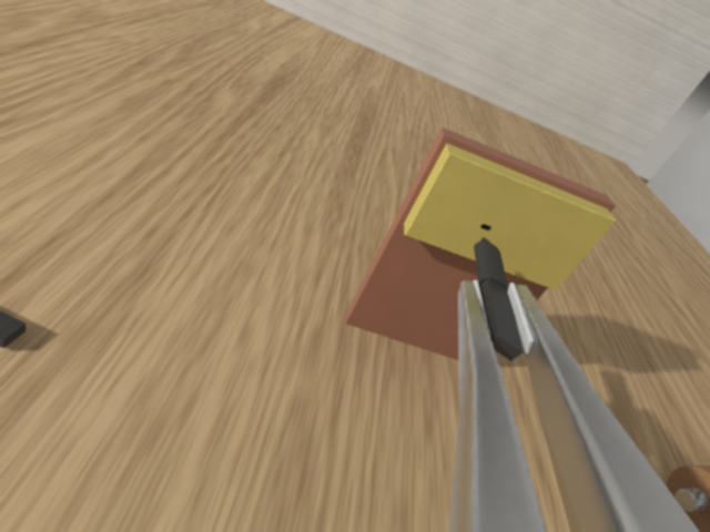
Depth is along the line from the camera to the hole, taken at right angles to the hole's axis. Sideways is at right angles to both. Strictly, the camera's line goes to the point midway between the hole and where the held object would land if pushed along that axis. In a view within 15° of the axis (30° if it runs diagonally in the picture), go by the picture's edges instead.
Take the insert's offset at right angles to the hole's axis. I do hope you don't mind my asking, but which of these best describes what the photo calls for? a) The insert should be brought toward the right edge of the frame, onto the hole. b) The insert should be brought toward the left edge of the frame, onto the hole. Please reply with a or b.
a
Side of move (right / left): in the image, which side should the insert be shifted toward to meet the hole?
Right
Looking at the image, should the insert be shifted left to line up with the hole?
No
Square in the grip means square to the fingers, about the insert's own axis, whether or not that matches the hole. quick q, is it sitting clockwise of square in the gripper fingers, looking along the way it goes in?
yes
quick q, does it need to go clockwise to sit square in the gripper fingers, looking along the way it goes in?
no
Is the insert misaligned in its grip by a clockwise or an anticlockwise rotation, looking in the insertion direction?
Clockwise
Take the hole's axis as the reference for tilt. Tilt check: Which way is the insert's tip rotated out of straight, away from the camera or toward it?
The tip is rotated 3° away from the camera.
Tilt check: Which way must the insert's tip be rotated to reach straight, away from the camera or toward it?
The tip must be rotated 3° toward the camera.
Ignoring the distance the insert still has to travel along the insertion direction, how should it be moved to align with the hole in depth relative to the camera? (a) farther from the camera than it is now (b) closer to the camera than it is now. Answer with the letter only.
a
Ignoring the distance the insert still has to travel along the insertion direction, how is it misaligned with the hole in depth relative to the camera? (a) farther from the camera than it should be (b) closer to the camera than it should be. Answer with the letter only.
b
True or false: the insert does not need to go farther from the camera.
False
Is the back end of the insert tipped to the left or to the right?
left
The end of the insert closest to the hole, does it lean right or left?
It leans right.
